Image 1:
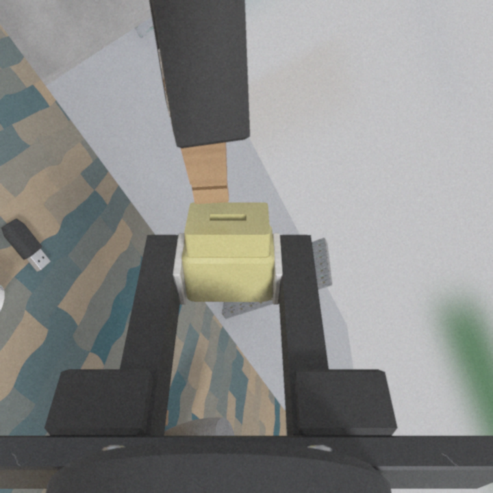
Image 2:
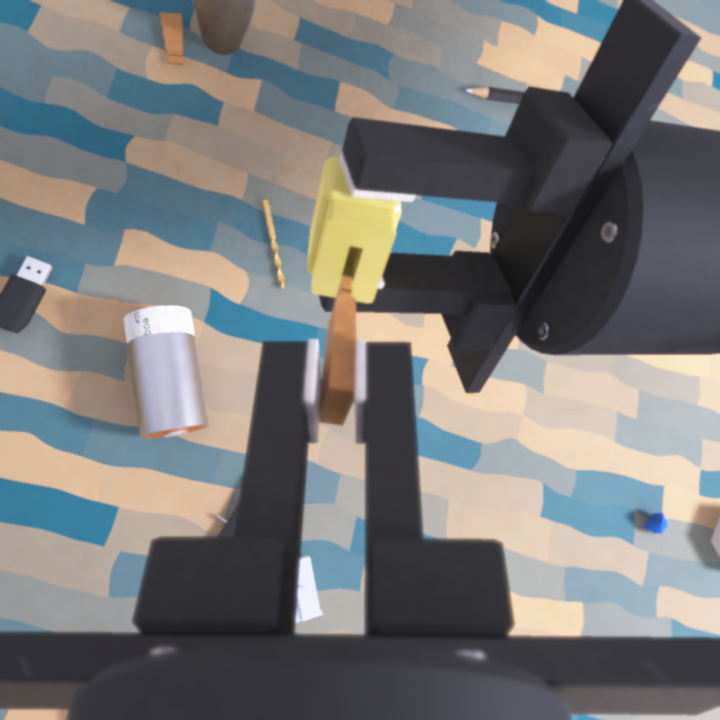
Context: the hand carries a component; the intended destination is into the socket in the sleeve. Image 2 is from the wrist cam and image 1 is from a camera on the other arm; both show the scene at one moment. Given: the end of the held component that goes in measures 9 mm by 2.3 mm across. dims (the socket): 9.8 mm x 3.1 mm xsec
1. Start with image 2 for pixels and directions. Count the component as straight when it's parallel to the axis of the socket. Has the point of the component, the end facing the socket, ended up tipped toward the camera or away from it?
Toward the camera
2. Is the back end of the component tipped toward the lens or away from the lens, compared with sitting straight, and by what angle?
Away from the lens, 4°
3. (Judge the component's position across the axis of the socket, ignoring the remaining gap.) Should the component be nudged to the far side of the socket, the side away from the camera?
No
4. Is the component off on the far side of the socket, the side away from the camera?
Yes
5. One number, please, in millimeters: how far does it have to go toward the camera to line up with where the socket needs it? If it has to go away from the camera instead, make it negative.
+3.8 mm
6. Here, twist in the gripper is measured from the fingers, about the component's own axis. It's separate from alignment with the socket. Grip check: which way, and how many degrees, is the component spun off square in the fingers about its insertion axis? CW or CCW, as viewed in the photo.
CW 14°
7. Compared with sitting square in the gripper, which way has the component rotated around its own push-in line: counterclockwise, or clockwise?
It has rotated clockwise, by 14 degrees.
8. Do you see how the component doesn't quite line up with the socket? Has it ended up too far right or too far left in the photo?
It's ended up too far left.
